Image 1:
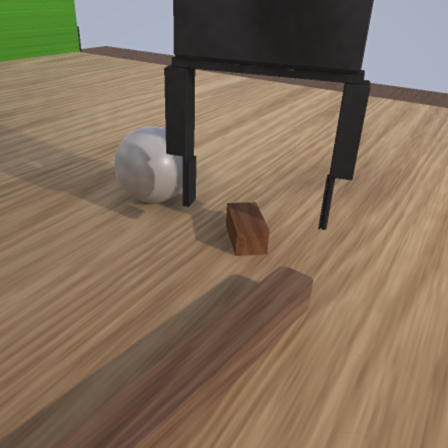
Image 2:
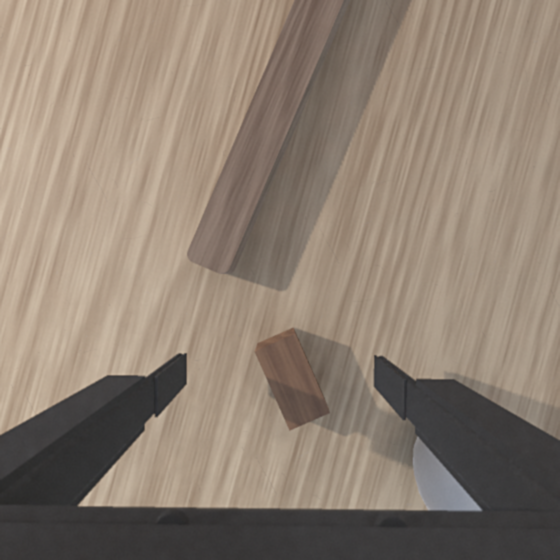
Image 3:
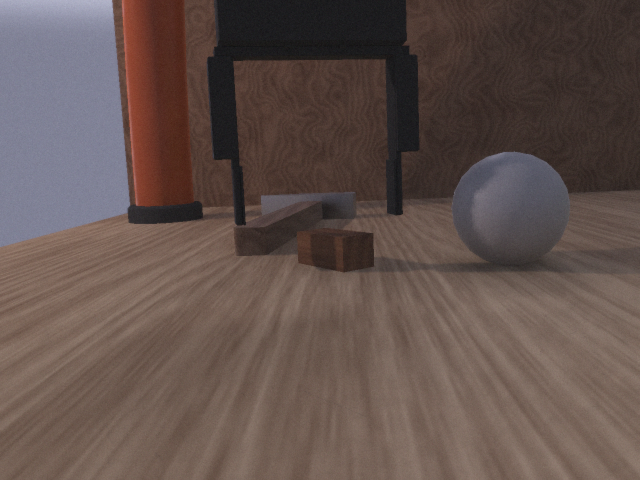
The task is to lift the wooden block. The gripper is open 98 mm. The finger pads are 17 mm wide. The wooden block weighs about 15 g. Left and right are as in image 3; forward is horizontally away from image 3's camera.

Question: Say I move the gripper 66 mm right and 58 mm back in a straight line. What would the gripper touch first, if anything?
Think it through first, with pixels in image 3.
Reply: Path of the gripper's tip: [319, 218] to [437, 224]
Height above the table: 29 mm to 29 mm
After 37 mm, a finger hits the ball at [452, 206].
Answer: The ball
